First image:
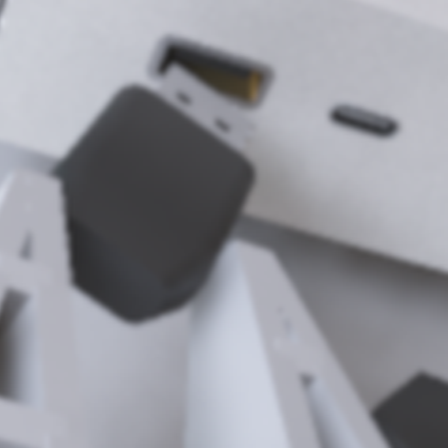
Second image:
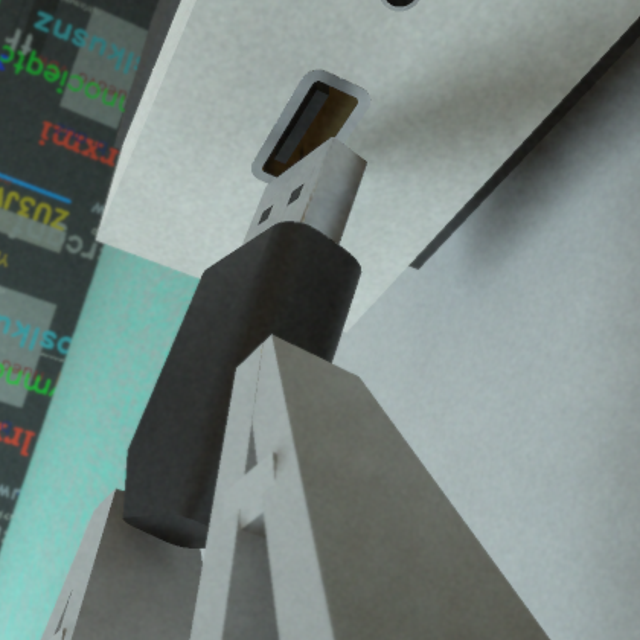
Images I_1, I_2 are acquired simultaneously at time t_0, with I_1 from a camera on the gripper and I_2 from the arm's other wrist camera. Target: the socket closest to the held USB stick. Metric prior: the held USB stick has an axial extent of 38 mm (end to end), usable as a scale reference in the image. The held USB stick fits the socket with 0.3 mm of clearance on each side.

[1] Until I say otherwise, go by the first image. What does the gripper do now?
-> Swing the held USB stick's rear end 13° to the right and 13° away from the viewer, pivoting on its tip. Turn it 11° anticlockwise, as seen from its rear end. Shift the held USB stick 0.9 mm toward the viewer. Then slide it straight in.
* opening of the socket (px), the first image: [210, 73]
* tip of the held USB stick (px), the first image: [205, 106]
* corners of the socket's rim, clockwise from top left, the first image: [168, 41], [267, 72], [252, 104], [154, 73]
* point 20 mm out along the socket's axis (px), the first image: [204, 183]
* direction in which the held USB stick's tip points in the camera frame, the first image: [0.31, -0.32, 0.89]
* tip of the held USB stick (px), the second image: [314, 173]
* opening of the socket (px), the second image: [307, 136]
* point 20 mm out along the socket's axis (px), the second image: [300, 274]
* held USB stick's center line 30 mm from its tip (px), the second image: [213, 440]
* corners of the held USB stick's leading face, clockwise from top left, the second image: [265, 185], [333, 134], [369, 161], [298, 208]
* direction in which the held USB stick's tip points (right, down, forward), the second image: [0.33, -0.85, 0.40]
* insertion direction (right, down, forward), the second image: [0.10, -0.79, 0.61]
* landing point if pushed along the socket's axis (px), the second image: [316, 141]
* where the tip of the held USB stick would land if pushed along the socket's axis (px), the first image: [207, 79]
